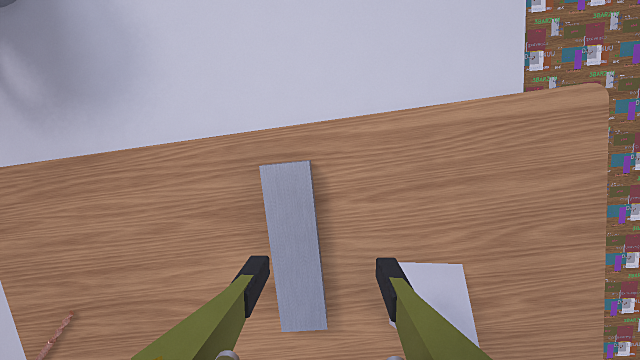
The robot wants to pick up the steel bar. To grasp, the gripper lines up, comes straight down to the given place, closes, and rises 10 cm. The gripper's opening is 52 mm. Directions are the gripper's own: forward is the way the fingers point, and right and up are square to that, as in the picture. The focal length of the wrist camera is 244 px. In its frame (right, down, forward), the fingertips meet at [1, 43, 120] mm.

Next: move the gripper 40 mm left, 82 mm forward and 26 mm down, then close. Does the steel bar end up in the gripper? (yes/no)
no

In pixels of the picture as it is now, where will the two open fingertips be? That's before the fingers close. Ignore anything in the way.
[247, 247] and [309, 248]

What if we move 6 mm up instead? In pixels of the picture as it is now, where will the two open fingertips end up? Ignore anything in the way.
[269, 255] and [375, 256]

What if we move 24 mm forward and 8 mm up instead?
[279, 232] and [368, 233]

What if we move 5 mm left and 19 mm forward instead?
[269, 249] and [360, 250]

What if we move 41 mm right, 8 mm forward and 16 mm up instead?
[352, 229] and [456, 231]
